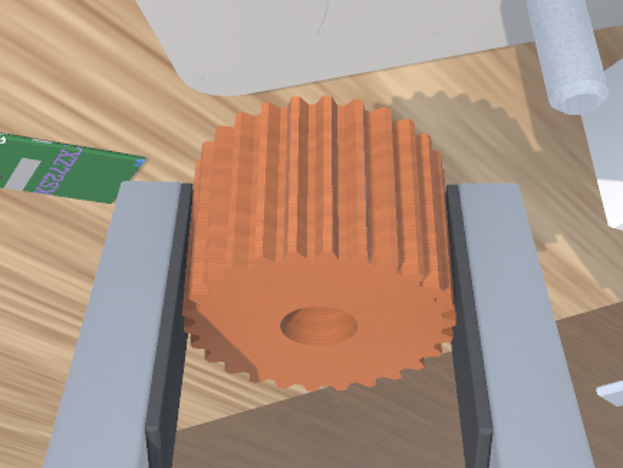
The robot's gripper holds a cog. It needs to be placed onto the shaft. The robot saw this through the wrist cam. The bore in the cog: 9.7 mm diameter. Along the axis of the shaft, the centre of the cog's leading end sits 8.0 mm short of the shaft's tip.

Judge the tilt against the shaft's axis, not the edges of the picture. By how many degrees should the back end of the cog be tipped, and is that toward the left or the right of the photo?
3.5°, toward the right.

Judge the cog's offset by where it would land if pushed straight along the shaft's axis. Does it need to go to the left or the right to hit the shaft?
right

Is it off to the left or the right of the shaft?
left

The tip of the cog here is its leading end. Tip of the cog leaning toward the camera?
No

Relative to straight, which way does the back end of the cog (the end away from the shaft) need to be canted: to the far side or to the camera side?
Far side

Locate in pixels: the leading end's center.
[319, 175]

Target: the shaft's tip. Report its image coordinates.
[580, 104]

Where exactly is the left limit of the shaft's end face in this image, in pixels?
[560, 107]

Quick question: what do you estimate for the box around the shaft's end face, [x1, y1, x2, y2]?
[560, 93, 601, 115]

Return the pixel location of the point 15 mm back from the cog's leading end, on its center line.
[319, 269]

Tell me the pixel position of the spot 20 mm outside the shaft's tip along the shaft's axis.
[612, 232]

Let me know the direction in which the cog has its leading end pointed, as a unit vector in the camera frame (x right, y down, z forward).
[0.01, -0.71, 0.70]

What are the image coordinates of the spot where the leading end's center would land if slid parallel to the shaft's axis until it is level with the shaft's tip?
[314, 124]

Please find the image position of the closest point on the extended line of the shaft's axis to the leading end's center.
[593, 153]
